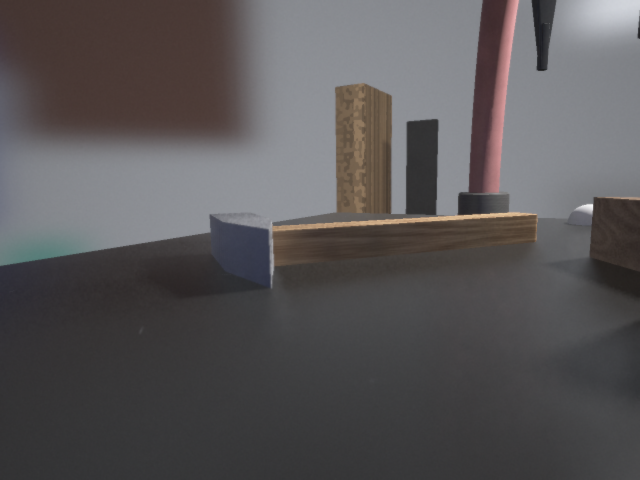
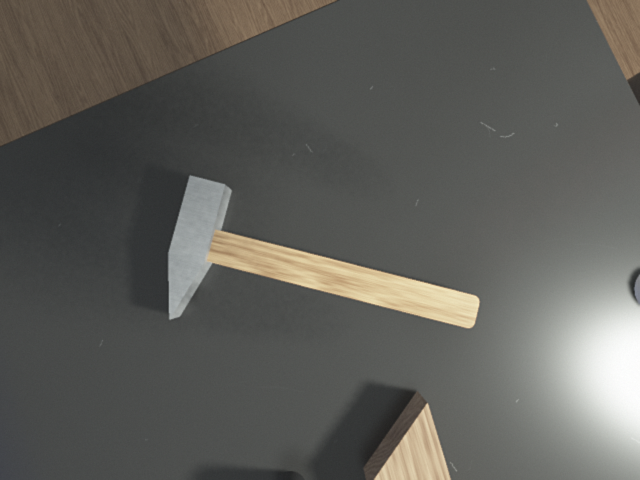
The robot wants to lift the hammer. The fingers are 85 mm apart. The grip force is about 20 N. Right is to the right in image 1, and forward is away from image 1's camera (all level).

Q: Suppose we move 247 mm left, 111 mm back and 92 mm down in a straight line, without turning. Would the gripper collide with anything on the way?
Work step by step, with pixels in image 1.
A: Path of the gripper's tip: (586, 56) to (265, 176)
Height above the table: 143 mm to 51 mm
Nothing is in the way.
Answer: No.
